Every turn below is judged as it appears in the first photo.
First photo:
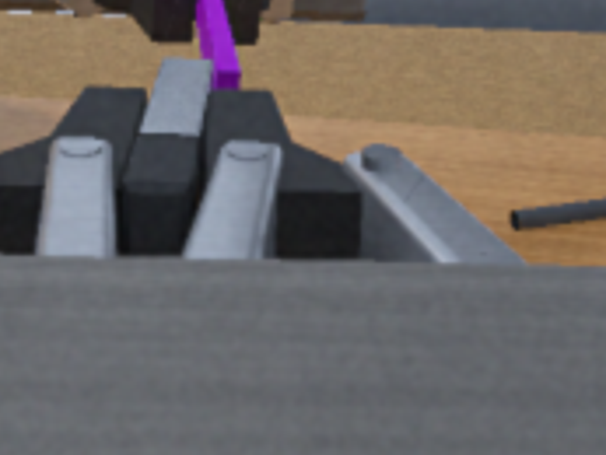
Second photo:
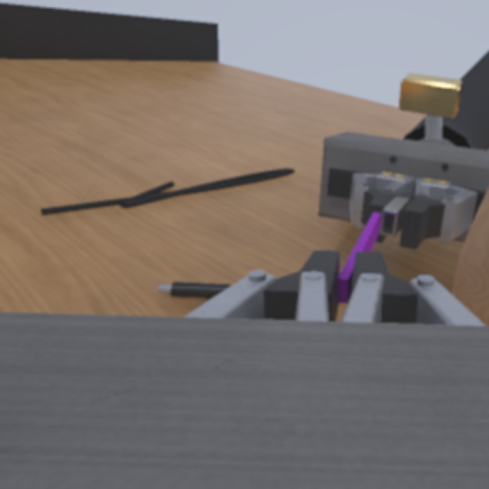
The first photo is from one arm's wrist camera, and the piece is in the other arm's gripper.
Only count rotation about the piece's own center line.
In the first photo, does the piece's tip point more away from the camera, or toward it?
toward
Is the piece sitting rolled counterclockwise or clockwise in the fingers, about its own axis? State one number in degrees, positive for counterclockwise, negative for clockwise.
0
